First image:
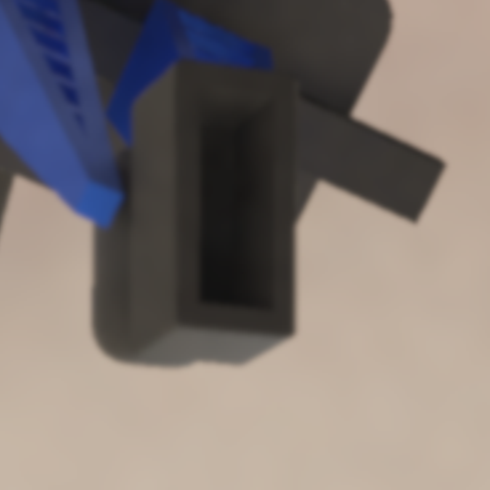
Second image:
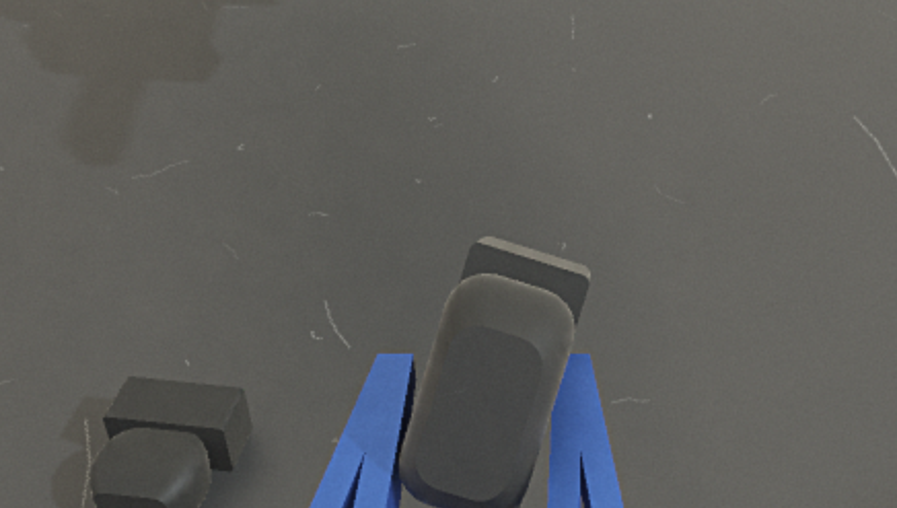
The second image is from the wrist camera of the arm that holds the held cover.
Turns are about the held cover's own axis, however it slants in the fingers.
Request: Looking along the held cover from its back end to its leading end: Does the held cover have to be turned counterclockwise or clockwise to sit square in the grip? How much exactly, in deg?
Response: Counterclockwise, 17 deg

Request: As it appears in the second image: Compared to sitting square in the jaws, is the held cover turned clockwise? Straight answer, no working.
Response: Yes
